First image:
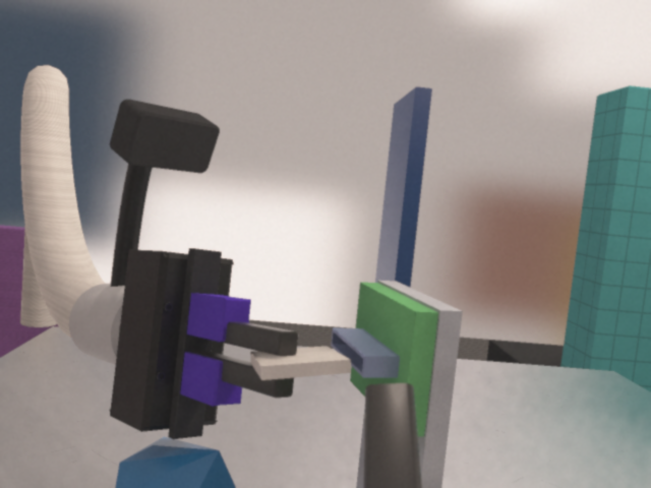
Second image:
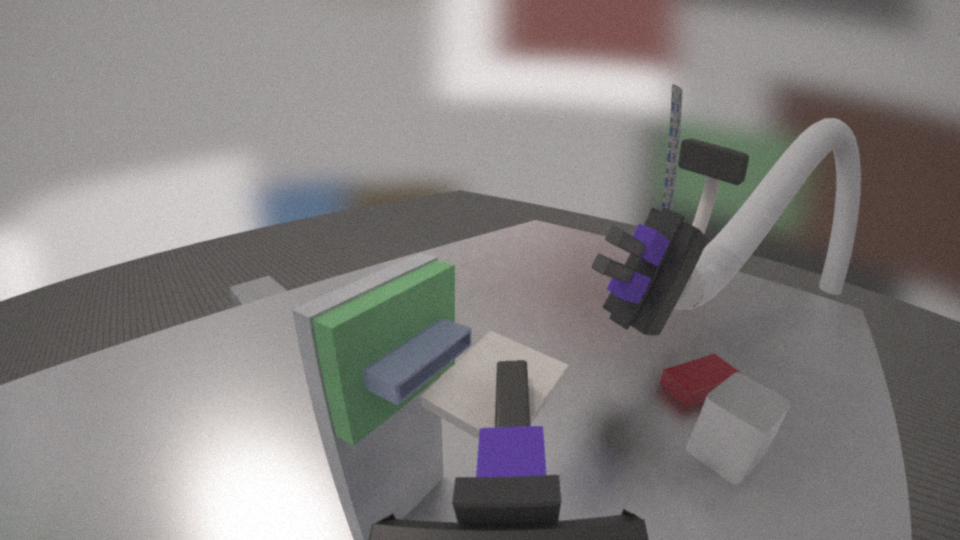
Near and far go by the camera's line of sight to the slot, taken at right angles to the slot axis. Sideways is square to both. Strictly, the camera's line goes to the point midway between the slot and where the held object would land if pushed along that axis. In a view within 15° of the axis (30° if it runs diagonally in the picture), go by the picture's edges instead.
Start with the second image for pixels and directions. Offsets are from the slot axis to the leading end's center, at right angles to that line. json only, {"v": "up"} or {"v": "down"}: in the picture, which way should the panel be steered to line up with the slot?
{"v": "down"}
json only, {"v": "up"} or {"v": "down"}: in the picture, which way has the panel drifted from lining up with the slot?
{"v": "up"}
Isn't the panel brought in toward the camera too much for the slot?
No
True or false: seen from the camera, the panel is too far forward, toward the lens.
False
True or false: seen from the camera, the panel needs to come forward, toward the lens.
True
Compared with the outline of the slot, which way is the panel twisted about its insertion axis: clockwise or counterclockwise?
It's twisted counterclockwise.
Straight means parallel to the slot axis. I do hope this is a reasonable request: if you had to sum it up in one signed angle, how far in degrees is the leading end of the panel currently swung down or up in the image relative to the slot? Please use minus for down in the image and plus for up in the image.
+7°
